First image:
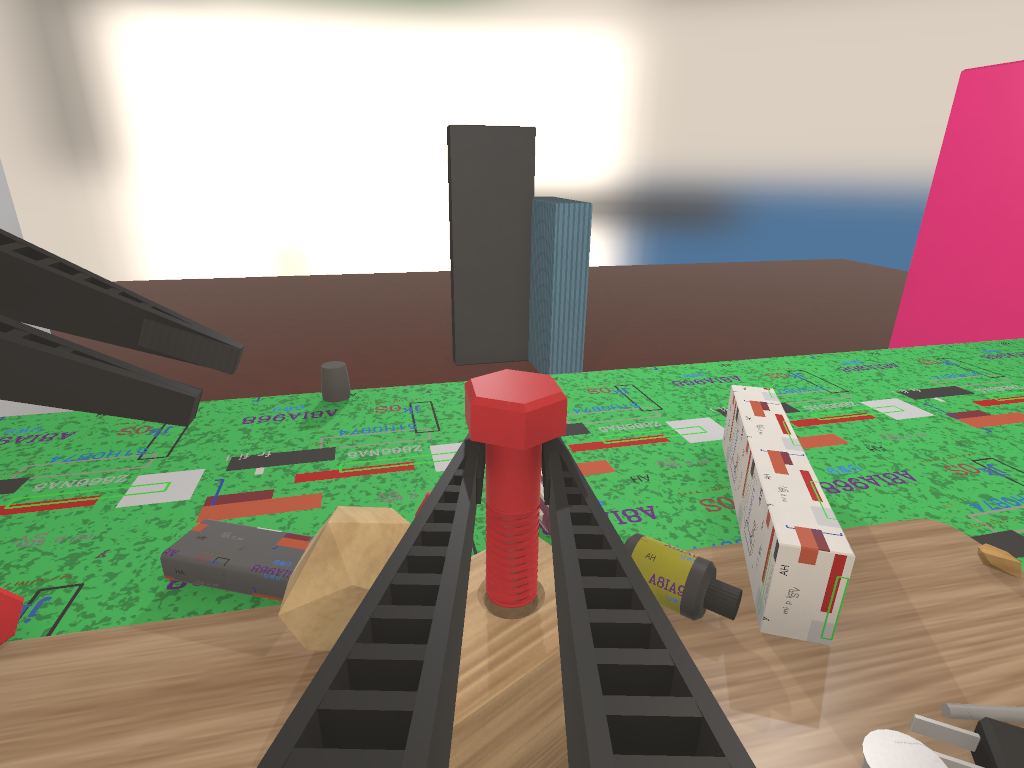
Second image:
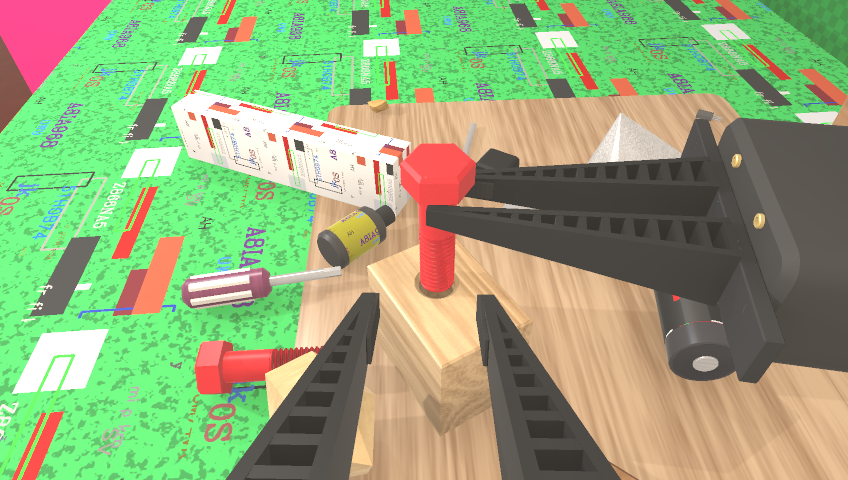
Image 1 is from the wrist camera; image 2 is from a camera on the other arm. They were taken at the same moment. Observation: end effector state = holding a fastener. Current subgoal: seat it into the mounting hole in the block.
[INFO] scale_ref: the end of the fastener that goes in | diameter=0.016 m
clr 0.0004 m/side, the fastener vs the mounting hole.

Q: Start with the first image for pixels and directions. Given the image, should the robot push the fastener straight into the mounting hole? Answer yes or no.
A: Yes. It's lined up and straight, so slide it straight in.
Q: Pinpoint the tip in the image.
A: [511, 590]
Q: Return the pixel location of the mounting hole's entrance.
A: [511, 593]
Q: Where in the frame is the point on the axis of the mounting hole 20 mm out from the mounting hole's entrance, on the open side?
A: [512, 539]
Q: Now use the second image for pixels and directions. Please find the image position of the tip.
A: [437, 280]
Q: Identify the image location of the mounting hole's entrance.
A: [436, 281]
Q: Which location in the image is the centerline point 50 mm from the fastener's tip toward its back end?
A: [437, 195]
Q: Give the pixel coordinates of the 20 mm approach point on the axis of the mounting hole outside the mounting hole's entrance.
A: [437, 251]
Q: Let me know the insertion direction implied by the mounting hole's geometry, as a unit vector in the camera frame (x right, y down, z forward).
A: [0.01, 0.72, 0.69]
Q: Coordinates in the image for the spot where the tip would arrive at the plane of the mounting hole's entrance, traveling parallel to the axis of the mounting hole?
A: [436, 281]
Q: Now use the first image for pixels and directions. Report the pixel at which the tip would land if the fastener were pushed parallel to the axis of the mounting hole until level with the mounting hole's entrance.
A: [511, 593]
